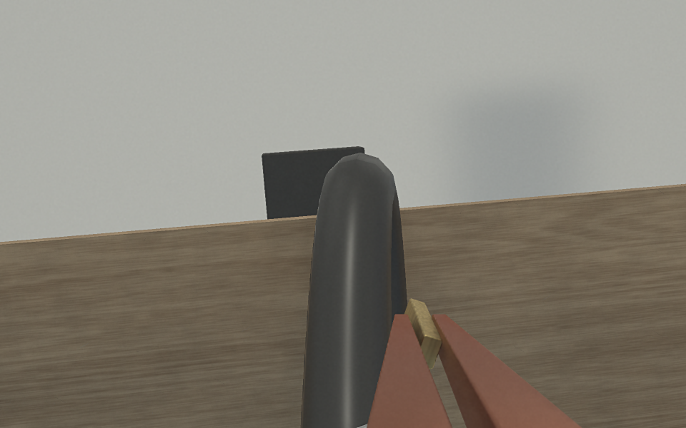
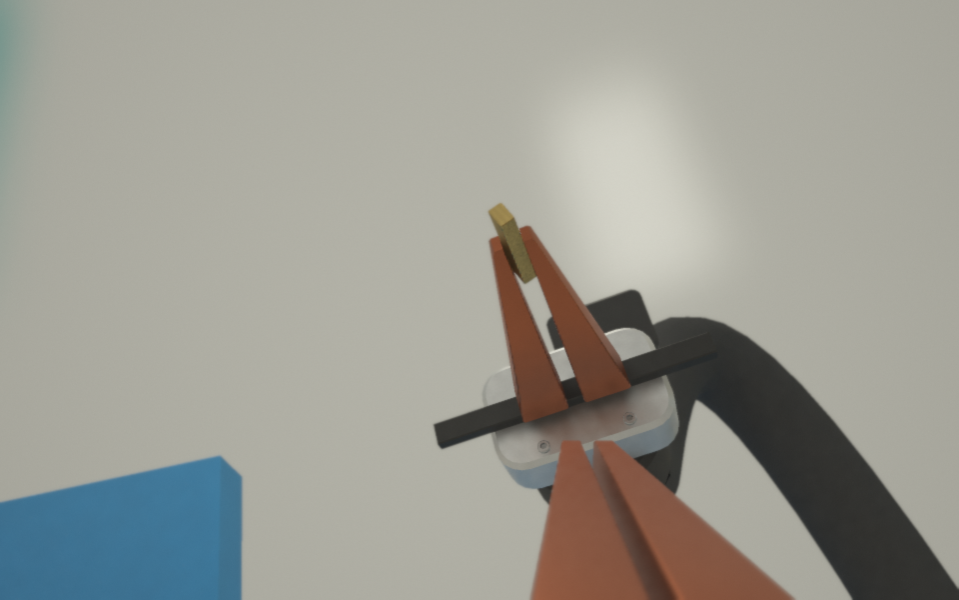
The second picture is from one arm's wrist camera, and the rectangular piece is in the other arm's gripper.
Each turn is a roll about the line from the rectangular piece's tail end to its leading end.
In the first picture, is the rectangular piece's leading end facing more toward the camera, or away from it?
Away
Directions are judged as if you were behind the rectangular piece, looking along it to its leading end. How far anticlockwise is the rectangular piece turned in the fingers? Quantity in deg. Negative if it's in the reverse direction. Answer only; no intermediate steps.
-18
